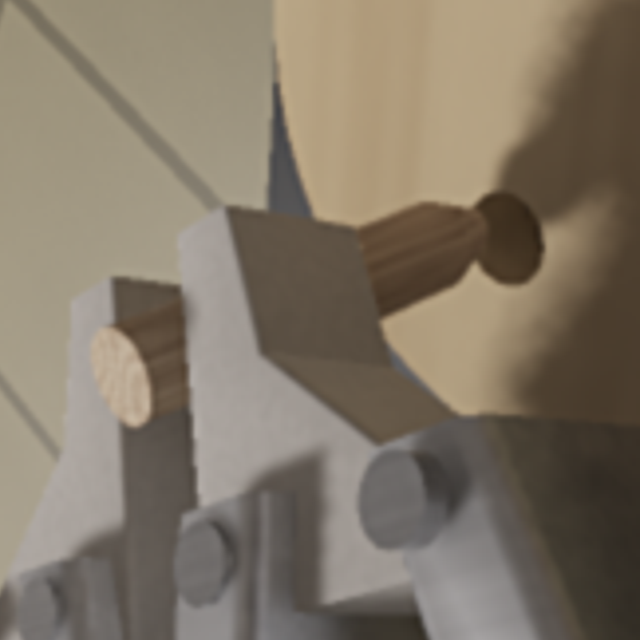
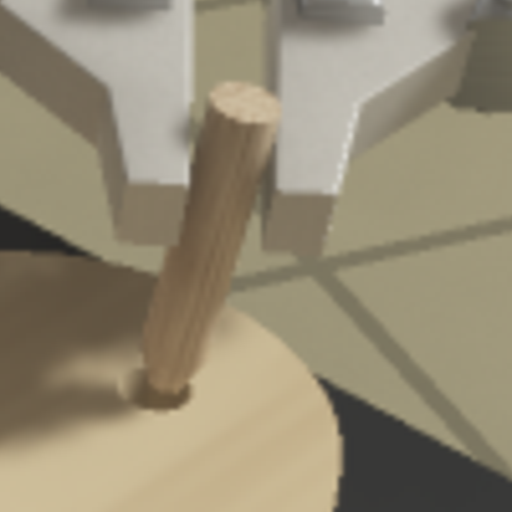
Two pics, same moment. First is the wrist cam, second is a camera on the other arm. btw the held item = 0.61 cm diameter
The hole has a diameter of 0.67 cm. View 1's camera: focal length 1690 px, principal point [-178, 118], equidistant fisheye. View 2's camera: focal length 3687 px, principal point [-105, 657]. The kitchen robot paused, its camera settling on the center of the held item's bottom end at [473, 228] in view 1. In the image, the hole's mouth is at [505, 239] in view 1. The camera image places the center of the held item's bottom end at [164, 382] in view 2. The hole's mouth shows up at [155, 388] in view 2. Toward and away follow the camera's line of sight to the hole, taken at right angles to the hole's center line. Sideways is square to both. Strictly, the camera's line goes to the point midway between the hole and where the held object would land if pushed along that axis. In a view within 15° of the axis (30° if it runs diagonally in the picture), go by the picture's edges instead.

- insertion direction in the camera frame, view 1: [0.85, -0.21, 0.48]
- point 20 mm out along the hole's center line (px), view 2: [178, 198]
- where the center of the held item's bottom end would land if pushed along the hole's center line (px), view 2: [162, 399]
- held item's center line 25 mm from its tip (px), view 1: [178, 353]
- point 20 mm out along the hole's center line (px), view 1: [306, 326]
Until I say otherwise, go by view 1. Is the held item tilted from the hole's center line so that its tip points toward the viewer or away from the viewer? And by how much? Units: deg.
toward, 7.8°
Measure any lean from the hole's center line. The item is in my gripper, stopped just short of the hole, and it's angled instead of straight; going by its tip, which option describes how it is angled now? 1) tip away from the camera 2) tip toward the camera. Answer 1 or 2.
2
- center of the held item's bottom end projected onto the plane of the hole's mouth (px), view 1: [489, 221]
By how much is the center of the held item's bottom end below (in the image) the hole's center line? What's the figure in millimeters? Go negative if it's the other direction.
-1.5
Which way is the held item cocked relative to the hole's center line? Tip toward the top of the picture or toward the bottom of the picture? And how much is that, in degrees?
up, 0.3°
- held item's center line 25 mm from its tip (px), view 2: [233, 145]
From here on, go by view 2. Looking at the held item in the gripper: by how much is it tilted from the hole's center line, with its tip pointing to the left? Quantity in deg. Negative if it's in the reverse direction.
7.8
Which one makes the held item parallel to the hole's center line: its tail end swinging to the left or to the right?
left
